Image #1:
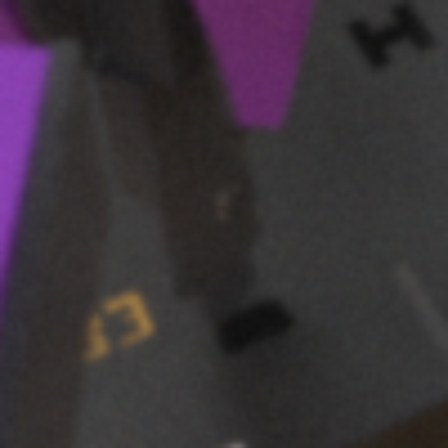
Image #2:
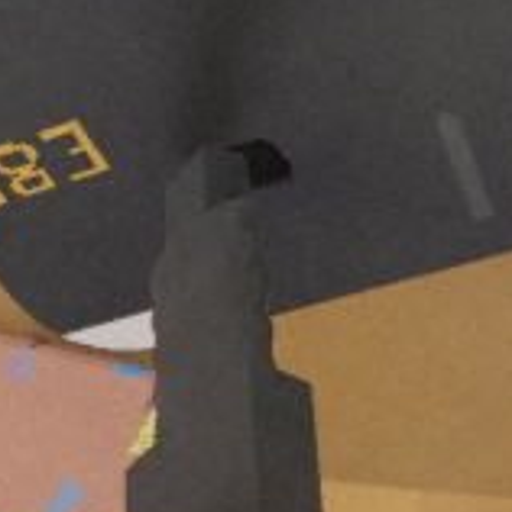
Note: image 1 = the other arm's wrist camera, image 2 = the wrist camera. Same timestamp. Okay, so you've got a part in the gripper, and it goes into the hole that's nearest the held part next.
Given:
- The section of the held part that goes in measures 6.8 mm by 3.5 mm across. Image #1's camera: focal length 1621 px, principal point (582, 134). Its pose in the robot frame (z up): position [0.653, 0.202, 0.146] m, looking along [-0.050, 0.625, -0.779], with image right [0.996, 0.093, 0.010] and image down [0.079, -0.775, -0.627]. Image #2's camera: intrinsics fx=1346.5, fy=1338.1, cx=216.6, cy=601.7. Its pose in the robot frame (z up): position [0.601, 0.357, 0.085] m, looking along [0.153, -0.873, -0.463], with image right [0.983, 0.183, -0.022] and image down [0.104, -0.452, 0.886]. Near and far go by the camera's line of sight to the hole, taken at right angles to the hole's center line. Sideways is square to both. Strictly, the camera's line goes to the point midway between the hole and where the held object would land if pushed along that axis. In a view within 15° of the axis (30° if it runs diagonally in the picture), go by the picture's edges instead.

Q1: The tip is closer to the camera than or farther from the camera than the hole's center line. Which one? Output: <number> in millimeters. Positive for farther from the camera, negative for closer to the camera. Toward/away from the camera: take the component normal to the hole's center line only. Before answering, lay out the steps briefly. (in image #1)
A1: Image #1: tip at (222, 300), hole at (252, 323)
Image #2: tip at (202, 176), hole at (238, 170)
Let g be the gap along the axis, d the offset away from image #1's camera, and s the offset to the right in image #1
s ≈ -2.1 mm
In image #1 it looks 3.0 mm out along the axis: 0.56 g + 0.83 d + 0.01 s = 3.0
In image #2 it looks 0.5 mm out along the axis: 0.7 g - 0.69 d - 0.19 s = 0.5
Solving: g = 2.2 mm, d = 2.1 mm
Final answer: +2.1
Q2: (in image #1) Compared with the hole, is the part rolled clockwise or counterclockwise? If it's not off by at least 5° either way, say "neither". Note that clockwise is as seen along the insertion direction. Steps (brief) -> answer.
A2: Across its tip, its midline runs from (200, 324) to (244, 277)
Matched to the hole, that would run from (189, 313) to (255, 288)
So it's rolled about 31° counterclockwise
Final answer: Counterclockwise
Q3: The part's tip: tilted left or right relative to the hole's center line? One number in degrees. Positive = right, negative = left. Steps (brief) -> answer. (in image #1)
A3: Tip at (222, 300)
30 mm back along its center line: (186, 94)
If it were straight, that would be at (164, 103)
The difference has a component of 24.2 px right
At about 12.33 px/mm, that's 24.2 / 12.33 = 2.0 mm
Its rear end leans asin(2.0 / 30) = 4° that way, so its tip points left
Final answer: -4
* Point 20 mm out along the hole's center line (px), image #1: (219, 202)
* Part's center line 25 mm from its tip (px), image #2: (215, 455)
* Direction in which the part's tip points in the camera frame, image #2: [-0.04, -0.87, 0.49]
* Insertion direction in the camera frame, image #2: [0.02, -0.89, 0.46]
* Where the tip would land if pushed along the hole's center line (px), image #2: (203, 155)
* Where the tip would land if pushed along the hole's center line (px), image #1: (226, 312)
